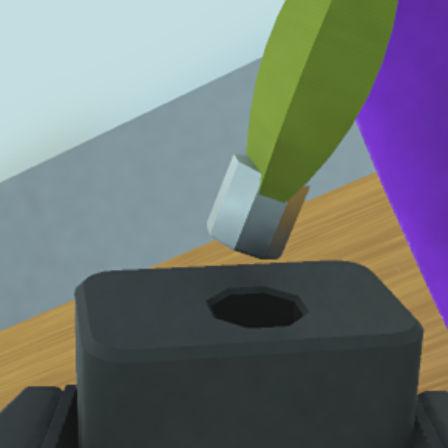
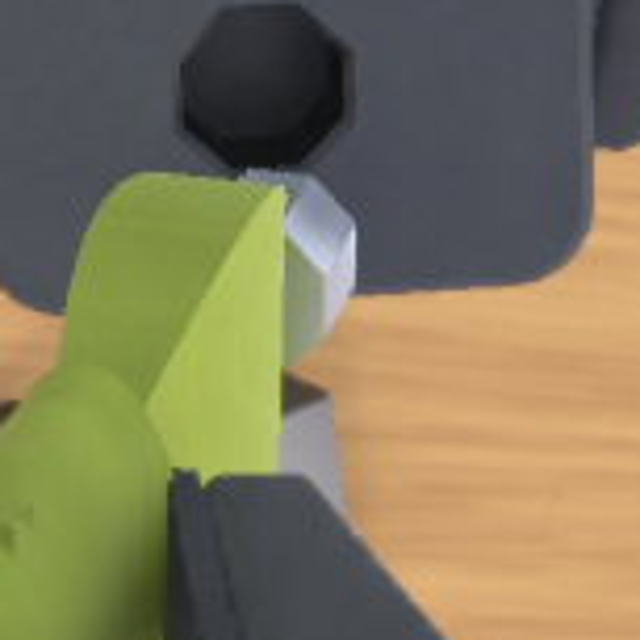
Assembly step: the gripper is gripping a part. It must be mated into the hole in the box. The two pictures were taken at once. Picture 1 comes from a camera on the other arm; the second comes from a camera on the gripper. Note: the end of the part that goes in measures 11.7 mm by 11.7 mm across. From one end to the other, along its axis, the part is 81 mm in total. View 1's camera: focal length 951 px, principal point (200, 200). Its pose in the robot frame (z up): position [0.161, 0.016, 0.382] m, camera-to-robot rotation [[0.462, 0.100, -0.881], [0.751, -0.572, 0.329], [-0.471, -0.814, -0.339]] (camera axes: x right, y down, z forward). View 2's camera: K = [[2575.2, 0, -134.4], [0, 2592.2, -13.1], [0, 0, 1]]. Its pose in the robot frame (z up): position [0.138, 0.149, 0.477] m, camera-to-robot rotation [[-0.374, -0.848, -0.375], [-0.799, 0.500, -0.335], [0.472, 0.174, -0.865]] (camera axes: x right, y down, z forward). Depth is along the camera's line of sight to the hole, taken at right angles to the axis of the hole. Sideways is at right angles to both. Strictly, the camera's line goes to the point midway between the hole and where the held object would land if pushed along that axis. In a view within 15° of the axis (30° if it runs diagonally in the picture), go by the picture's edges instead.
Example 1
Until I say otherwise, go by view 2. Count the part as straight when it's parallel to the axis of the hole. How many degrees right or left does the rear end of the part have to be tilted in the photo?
19° right.

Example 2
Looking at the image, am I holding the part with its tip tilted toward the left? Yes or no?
No

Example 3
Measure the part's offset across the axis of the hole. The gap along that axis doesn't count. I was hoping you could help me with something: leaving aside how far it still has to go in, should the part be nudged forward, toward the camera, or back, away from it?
forward
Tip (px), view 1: (242, 243)
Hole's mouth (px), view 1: (257, 306)
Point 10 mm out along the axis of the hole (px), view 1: (259, 242)
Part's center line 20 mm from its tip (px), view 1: (290, 123)
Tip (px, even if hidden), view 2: (281, 242)
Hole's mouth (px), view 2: (263, 92)
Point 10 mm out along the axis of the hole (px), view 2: (279, 127)
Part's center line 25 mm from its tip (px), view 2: (201, 363)
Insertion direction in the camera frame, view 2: [0.03, -0.22, 0.97]
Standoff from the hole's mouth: 6.0 mm
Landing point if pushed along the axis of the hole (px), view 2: (271, 218)
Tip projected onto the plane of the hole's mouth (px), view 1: (240, 279)
